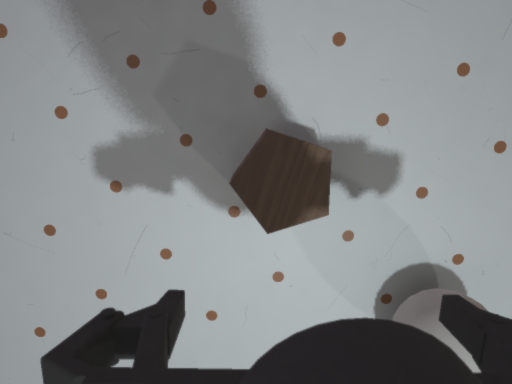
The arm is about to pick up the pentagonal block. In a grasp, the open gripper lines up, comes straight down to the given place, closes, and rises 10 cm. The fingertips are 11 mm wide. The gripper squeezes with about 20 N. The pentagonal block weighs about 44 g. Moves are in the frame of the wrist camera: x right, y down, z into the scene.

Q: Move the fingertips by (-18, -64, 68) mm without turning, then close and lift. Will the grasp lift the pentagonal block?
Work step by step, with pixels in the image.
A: Open fingertips: (178, 156) and (345, 160)
Their height above the table: 17 mm
Way in: clear.
The fingers overlap it by 15 mm from their tips.
Width at the pads: 48 mm
Once gripped, the pads press on it about 20° from head-on.
Weight: about 44 g
Center of mass: (282, 178), 12 mm horizontally from the middle of where it's gripped
The pads can hold that.
Answer: Yes

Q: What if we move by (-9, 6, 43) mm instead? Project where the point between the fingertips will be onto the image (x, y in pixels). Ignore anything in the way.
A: (280, 288)

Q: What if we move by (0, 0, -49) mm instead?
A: (349, 377)

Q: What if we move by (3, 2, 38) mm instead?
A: (305, 283)

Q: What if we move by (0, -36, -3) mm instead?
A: (314, 214)

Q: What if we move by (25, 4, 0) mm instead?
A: (378, 316)

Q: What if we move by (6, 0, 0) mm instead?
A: (328, 305)

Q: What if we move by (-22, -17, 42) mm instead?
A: (256, 245)

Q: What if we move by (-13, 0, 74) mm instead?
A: (271, 264)
